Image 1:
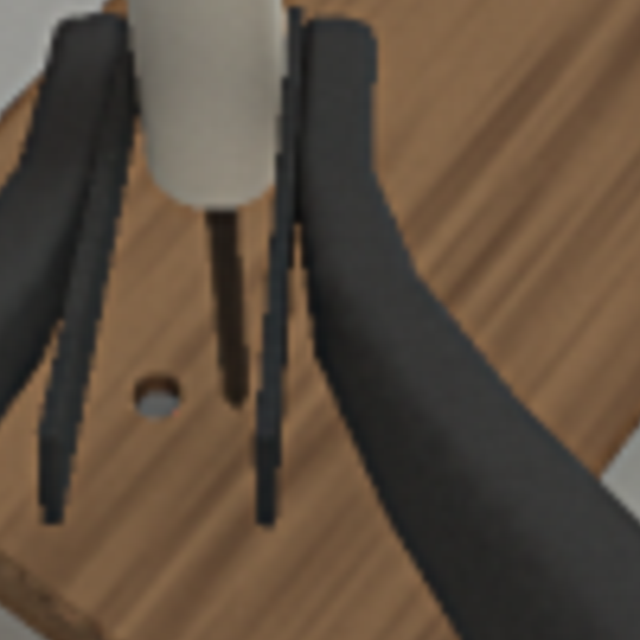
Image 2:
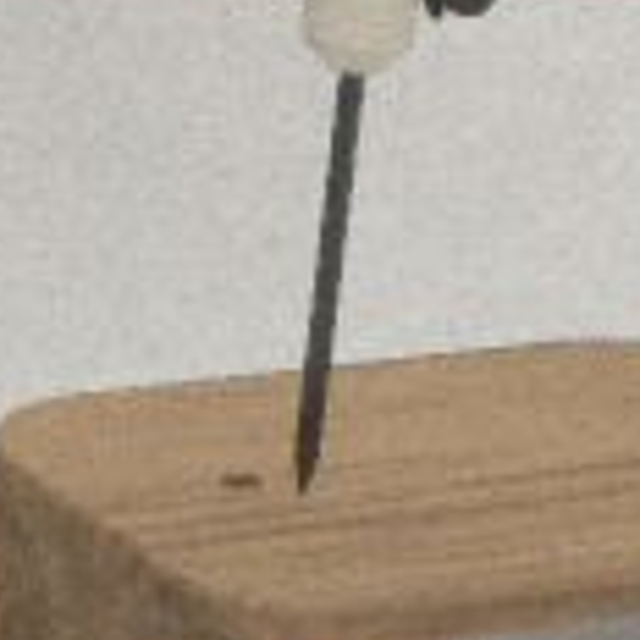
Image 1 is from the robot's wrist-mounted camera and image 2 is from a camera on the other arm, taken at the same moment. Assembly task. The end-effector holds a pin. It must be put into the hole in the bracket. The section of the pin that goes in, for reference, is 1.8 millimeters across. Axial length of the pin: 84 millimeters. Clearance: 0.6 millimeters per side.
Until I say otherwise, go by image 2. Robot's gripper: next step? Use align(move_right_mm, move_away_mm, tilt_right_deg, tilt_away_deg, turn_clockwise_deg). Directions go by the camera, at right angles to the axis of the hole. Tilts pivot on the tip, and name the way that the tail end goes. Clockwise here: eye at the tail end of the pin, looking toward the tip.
align(-4.5, 2.7, -1, -2, 0)
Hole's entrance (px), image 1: [155, 395]
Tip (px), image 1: [237, 409]
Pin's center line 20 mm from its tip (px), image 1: [225, 253]
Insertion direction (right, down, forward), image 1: [-0.03, 0.51, 0.86]
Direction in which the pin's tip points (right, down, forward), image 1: [-0.03, 0.54, 0.84]
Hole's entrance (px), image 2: [239, 480]
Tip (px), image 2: [301, 496]
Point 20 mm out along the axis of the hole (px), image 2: [266, 201]
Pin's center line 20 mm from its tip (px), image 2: [335, 213]
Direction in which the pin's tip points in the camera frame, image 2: [-0.08, 0.89, 0.45]
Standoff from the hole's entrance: 0.2 mm
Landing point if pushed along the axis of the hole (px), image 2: [301, 498]
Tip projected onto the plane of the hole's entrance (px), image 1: [237, 410]
